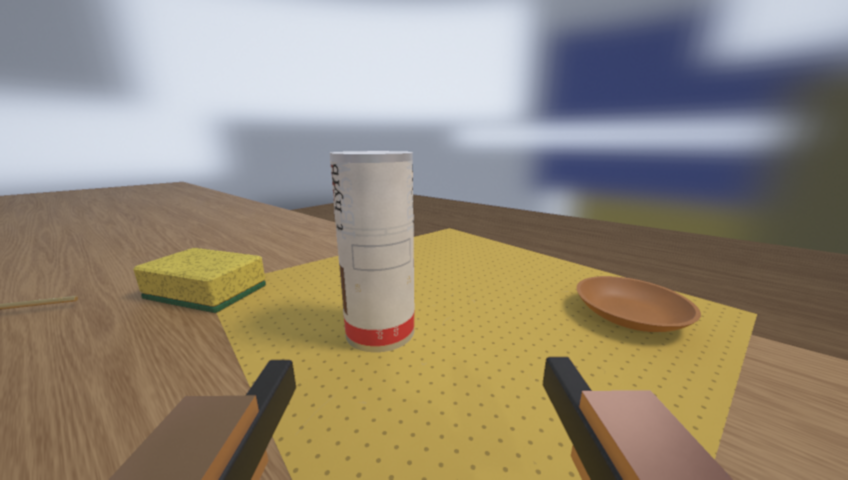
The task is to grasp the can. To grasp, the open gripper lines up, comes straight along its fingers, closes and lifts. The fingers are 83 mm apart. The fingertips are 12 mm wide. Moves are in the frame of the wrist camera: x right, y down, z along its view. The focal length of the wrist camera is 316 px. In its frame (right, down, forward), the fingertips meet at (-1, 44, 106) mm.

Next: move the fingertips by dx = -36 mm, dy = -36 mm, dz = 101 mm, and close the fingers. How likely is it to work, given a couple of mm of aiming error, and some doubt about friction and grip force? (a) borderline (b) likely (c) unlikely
c
